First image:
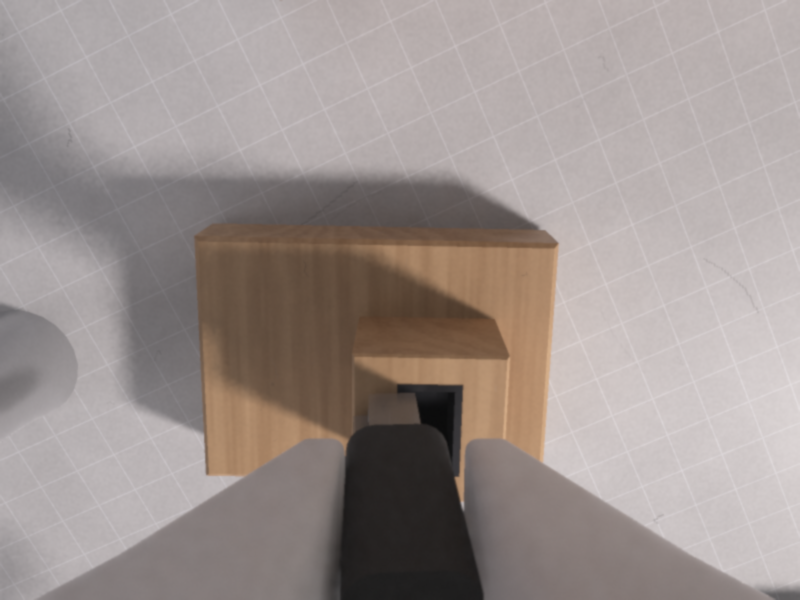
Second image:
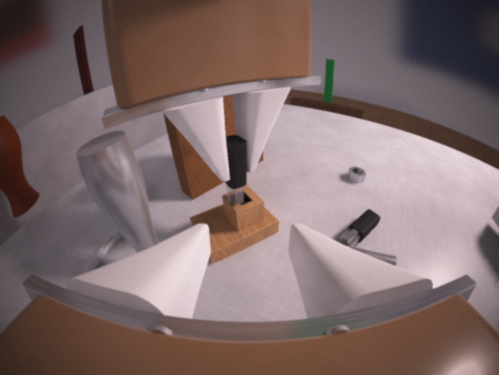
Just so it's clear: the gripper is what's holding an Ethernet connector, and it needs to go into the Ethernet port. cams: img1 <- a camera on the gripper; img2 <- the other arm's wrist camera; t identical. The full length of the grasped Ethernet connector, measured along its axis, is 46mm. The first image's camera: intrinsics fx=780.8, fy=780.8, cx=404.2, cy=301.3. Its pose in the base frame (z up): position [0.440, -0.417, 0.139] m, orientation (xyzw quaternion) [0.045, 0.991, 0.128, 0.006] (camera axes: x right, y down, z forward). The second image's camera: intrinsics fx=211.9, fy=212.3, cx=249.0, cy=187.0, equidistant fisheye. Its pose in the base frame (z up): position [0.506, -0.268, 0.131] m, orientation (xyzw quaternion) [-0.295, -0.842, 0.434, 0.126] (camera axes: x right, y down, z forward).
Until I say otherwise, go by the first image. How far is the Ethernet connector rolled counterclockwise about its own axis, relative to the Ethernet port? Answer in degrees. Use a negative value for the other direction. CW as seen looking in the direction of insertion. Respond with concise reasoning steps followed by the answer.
Across its tip, its midline runs from (361, 431) to (422, 429)
Matched to the Ethernet port, that would run from (361, 430) to (422, 430)
So it's rolled about 1° counterclockwise
Answer: 1

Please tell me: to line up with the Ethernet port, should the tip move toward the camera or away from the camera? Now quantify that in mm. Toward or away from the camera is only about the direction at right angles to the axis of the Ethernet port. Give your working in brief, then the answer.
The first image: tip at (391, 430), Ethernet port at (428, 431)
The second image: tip at (235, 199), Ethernet port at (242, 197)
Let g be the gap along the axis, d the offset away from the first image's camera, and s the offset to the right in the first image
s ≈ -5.4 mm
In the first image it looks -0.5 mm out along the axis: 0.41 g + 0.91 d + 0.05 s = -0.5
In the second image it looks -1.2 mm out along the axis: 0.78 g - 0.55 d + 0.3 s = -1.2
Solving: g = 0.3 mm, d = -0.4 mm
Answer: Away, 0.4 mm

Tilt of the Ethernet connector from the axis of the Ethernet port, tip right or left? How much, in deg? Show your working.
Tip at (391, 430)
30 mm back along its center line: (402, 546)
If it were straight, that would be at (387, 546)
The difference has a component of 15.8 px right
At about 9.33 px/mm, that's 15.8 / 9.33 = 1.7 mm
Its tail end leans asin(1.7 / 30) = 3° that way, so its tip points left
Answer: Left, 3 deg
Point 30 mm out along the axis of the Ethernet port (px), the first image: (437, 546)
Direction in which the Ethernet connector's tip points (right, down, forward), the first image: [-0.06, -0.26, 0.96]
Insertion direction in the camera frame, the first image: [0.00, -0.25, 0.97]
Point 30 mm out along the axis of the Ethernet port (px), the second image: (239, 161)
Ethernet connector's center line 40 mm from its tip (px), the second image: (233, 148)
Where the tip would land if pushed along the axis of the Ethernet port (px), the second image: (235, 200)
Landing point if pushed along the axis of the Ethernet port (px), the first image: (391, 429)

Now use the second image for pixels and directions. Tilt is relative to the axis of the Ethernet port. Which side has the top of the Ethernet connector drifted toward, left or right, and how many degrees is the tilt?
Right, 3°

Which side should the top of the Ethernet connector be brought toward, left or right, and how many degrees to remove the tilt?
Left, 3°
